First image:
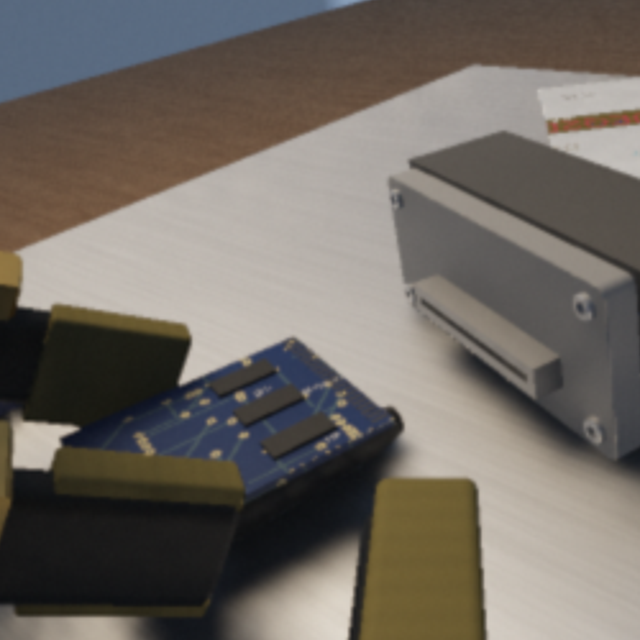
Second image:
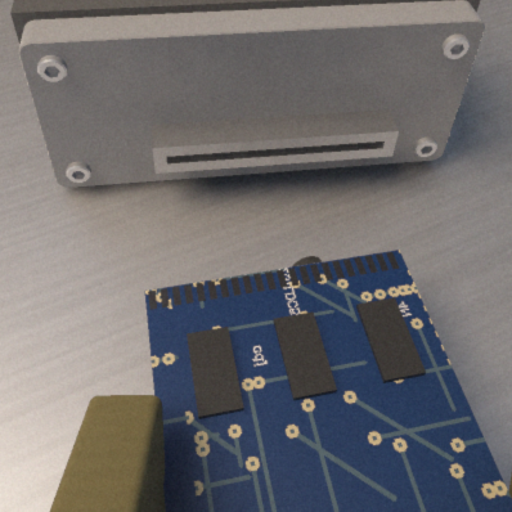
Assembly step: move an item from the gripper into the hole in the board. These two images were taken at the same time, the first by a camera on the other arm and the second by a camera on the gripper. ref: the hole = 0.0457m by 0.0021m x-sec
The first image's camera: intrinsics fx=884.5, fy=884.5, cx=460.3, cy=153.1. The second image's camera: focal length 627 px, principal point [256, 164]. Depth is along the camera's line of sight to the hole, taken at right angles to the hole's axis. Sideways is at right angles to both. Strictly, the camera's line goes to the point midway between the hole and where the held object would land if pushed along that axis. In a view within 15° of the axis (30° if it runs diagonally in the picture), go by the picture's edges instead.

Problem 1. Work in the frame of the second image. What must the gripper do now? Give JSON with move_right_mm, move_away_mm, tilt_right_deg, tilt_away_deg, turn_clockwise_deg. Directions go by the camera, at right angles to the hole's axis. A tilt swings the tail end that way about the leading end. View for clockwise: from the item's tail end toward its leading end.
{"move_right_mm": 4.7, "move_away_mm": 1.1, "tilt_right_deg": -4, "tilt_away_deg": -1, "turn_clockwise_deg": 0}
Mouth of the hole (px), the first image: [468, 336]
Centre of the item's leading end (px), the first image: [340, 375]
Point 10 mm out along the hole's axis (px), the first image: [430, 352]
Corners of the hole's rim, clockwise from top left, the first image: [419, 296], [526, 375], [527, 384], [421, 303]
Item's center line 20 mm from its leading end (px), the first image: [254, 416]
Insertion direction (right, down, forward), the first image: [0.85, -0.26, 0.46]
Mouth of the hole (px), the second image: [277, 152]
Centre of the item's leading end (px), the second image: [275, 271]
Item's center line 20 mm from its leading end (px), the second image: [305, 379]
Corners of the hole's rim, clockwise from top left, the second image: [166, 156], [384, 141], [383, 148], [167, 163]
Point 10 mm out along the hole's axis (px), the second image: [285, 187]
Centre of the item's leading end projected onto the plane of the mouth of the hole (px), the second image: [254, 153]
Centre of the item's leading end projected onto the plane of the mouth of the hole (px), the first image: [457, 326]
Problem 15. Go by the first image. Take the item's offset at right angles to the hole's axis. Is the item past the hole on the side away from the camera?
Yes
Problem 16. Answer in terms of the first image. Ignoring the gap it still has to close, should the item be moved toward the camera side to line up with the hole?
Yes
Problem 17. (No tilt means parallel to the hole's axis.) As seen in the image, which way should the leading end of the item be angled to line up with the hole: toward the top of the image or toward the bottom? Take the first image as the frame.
bottom
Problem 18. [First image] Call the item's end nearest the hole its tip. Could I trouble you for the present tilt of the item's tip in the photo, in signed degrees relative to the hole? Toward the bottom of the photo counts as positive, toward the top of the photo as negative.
-3°
